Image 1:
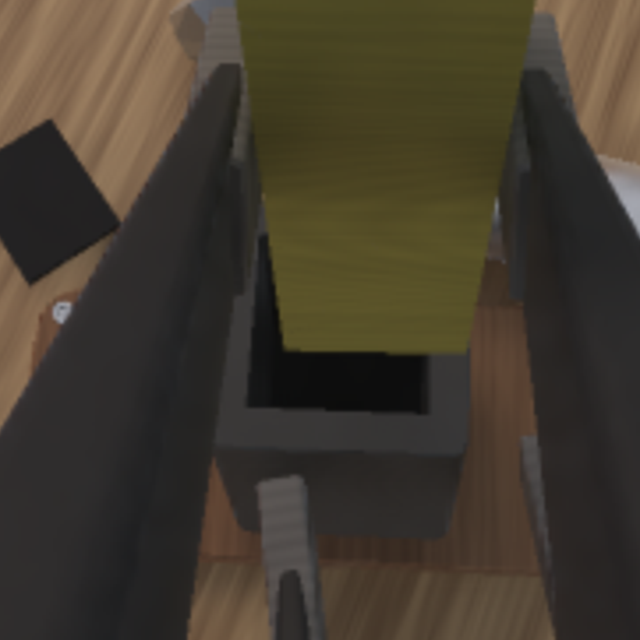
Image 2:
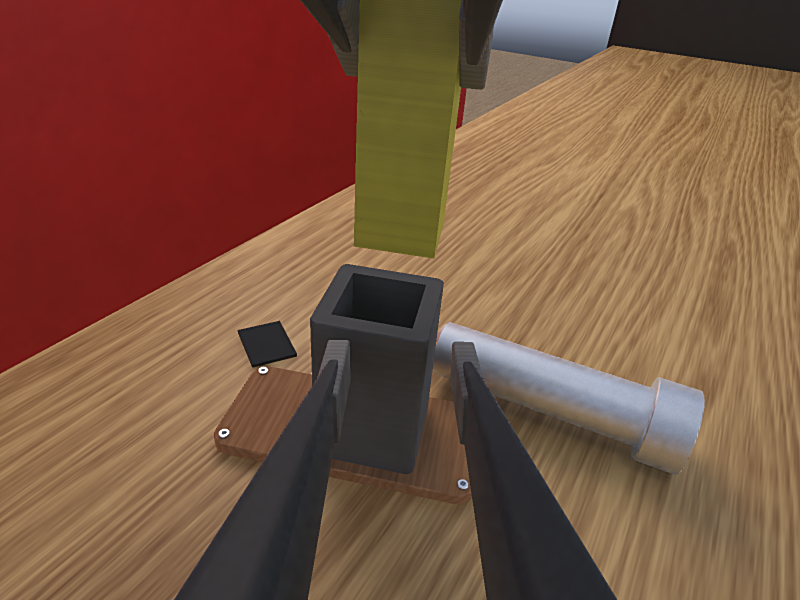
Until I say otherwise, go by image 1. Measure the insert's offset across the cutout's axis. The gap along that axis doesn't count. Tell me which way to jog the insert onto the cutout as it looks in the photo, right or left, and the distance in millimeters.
Left, 5.8 millimeters
